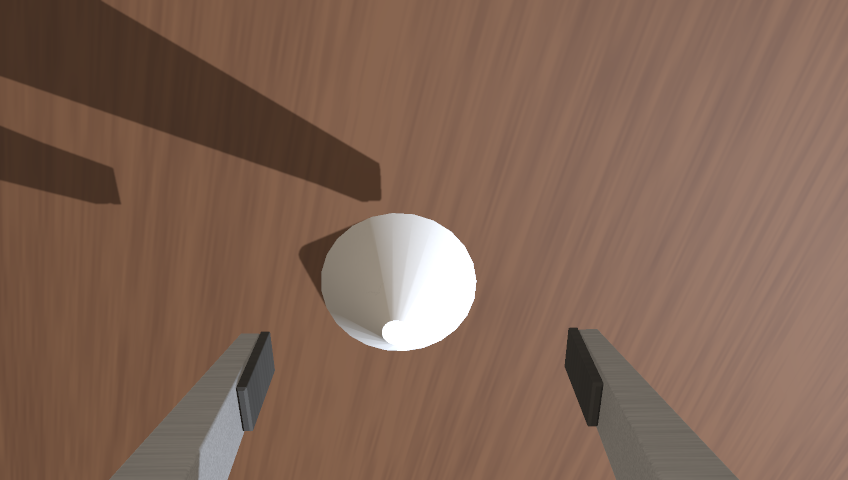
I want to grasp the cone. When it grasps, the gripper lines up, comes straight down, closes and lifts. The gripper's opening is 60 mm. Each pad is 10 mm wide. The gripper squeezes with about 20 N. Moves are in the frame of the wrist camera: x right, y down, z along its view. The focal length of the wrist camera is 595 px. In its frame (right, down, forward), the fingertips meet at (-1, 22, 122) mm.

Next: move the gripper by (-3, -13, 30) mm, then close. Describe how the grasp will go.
It slips out of the fingers as they lift.

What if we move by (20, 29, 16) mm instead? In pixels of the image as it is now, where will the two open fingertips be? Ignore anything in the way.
(377, 461) and (636, 458)

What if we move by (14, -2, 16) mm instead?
(351, 327) and (609, 324)

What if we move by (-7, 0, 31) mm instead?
(274, 328) and (509, 325)

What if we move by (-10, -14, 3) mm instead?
(228, 281) and (514, 277)

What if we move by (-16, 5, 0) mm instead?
(196, 373) and (489, 369)

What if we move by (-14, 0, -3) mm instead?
(199, 353) and (500, 349)

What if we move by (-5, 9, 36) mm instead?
(288, 360) and (515, 357)
